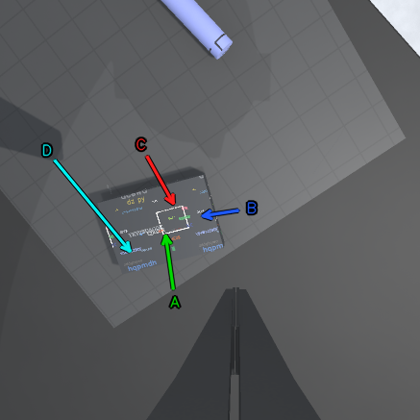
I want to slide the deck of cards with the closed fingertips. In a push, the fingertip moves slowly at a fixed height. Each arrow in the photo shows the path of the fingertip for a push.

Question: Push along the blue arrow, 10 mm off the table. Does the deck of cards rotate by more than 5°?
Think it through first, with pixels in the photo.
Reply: The push goes from (237, 210) to (203, 215).
In the photo, it goes mostly left.
The center of mass is at (163, 223).
The push's line passes through the center of mass.
Pushing left, through the center of mass, slides it with almost no turn.
Answer: No.
